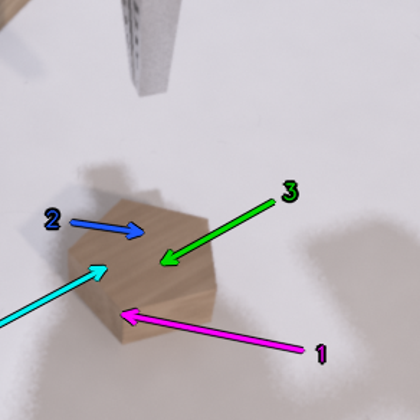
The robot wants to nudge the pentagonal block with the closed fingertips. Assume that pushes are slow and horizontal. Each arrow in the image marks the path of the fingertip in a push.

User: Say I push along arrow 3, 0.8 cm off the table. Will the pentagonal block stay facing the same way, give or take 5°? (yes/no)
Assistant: yes
